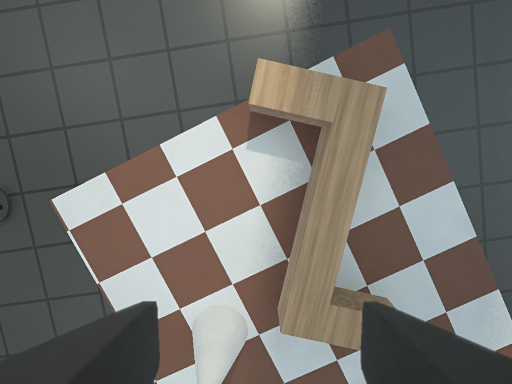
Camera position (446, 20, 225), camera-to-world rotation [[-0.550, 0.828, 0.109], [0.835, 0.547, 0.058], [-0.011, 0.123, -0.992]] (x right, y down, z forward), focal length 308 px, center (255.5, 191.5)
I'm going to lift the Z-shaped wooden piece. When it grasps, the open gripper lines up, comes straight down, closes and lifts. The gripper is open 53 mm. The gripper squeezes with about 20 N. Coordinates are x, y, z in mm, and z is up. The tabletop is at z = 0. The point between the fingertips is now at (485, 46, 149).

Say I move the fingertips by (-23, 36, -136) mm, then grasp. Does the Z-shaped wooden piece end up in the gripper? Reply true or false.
true
